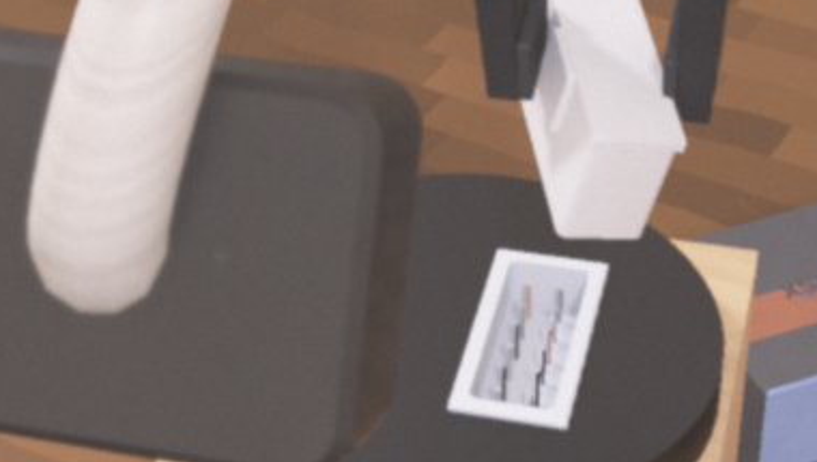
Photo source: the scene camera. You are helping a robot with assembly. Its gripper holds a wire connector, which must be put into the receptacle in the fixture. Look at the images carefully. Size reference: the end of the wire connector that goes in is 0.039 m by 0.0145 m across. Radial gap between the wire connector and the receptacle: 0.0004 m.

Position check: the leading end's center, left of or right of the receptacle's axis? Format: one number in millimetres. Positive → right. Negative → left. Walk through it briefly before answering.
Leading end at (575, 153), receptacle at (530, 332)
Gap along the axis ≈ 41.6 mm
Pushed straight in, it lands at (567, 337)
Its miss has a component of 36.7 px right
Scale that way ≈ 5.58 px/mm
Offset = 36.7 / 5.58 = 6.6 mm
Answer: 6.6
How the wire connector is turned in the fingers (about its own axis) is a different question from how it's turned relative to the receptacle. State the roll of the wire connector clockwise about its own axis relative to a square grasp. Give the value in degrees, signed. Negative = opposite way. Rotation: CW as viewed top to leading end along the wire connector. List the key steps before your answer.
Across its leading end, its midline runs from (534, 152) to (616, 154)
Square in the fingers, that would run from (534, 140) to (616, 165)
So it's rolled about 22° counterclockwise
Answer: -22
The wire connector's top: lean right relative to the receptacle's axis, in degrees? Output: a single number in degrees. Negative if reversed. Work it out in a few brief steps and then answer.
Leading end at (575, 153)
20 mm back along its center line: (606, 70)
If it were straight, that would be at (579, 56)
The difference has a component of 26.9 px right
At about 6.15 px/mm, that's 26.9 / 6.15 = 4.4 mm
Its top leans asin(4.4 / 20) = 13° that way, so its leading end points left
Answer: 13
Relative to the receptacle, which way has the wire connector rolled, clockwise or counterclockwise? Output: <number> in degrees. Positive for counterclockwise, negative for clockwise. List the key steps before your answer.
Across its leading end, its midline runs from (534, 152) to (616, 154)
Matched to the receptacle, that would run from (534, 140) to (616, 166)
So it's rolled about 23° counterclockwise
Answer: 23
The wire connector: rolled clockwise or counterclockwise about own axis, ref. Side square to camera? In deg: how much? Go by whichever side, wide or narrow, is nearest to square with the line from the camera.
Counterclockwise, 26°
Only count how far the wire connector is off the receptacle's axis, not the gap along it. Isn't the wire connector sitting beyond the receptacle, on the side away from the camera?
No
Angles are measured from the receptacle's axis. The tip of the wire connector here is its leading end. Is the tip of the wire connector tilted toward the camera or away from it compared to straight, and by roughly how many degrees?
Away from the camera, 9°
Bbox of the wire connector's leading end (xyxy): [512, 71, 642, 239]
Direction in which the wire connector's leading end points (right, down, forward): [-0.12, 0.68, 0.72]
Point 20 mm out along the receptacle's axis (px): (533, 246)
